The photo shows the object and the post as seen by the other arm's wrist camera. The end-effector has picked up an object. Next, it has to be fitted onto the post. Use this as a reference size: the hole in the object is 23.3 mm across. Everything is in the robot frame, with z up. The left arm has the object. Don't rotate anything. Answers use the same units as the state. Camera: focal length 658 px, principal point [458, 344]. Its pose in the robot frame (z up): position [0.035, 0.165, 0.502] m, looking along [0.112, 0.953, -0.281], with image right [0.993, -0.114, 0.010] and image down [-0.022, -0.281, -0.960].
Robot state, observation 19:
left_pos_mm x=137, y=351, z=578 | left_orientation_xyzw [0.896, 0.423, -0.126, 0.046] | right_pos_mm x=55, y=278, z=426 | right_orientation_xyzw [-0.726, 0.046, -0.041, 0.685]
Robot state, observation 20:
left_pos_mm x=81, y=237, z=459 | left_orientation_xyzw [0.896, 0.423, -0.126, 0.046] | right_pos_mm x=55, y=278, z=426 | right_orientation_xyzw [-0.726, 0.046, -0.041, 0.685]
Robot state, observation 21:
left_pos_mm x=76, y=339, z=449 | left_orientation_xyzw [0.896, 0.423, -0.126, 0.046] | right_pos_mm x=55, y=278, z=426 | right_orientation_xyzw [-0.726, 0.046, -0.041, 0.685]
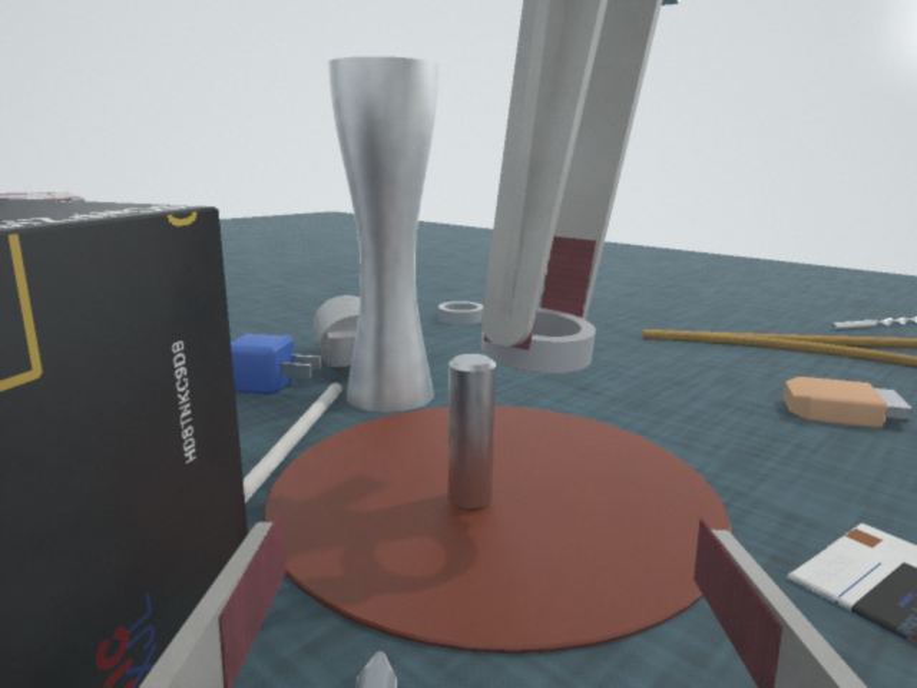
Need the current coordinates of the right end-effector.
x=55, y=278, z=426
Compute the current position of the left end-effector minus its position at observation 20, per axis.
x=-5, y=102, z=-10
